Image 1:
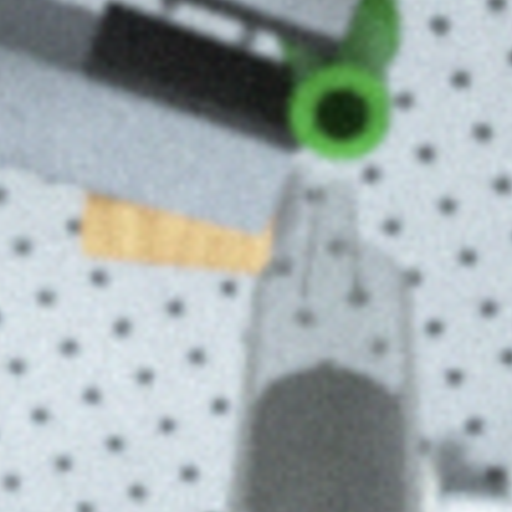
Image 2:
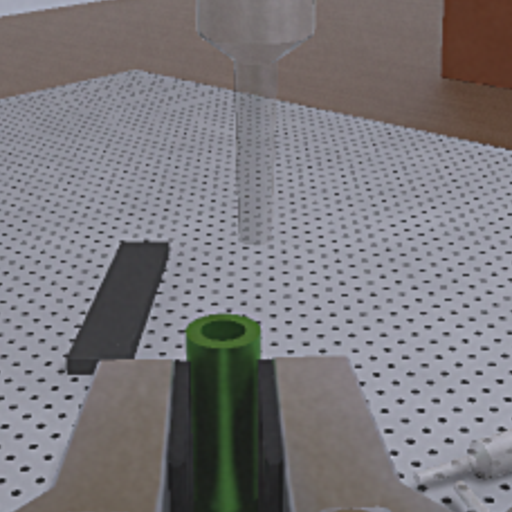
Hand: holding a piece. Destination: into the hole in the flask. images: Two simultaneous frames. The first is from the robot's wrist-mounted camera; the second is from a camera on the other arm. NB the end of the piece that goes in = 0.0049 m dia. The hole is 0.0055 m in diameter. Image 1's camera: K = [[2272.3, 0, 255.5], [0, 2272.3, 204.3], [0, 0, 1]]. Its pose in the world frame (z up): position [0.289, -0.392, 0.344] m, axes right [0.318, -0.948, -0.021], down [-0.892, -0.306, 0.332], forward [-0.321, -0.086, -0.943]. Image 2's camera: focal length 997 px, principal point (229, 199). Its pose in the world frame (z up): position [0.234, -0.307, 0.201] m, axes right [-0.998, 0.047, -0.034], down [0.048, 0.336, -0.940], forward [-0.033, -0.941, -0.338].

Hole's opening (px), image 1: (342, 115)
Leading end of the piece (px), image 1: (334, 199)
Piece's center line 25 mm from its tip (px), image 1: (331, 313)
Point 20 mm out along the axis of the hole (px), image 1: (344, 190)
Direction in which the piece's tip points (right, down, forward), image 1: [0.04, -0.35, 0.94]
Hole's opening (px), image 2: (223, 330)
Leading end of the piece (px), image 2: (255, 238)
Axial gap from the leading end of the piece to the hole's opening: 11.5 mm
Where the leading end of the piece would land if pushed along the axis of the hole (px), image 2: (255, 327)
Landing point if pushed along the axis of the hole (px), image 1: (333, 155)
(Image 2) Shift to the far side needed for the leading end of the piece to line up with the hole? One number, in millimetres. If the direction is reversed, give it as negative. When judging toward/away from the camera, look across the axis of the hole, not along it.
-0.7
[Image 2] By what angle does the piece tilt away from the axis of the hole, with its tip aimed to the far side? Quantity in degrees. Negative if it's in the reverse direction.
+1
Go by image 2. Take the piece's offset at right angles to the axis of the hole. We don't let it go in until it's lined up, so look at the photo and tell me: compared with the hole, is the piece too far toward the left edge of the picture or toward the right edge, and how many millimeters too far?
Toward the right edge, 3.9 mm
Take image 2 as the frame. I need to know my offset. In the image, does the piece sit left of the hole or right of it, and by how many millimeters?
Right of it, 3.9 mm
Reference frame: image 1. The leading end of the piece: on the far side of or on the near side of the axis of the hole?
Far side
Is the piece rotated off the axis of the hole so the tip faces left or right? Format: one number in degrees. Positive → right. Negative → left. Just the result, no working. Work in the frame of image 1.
+1
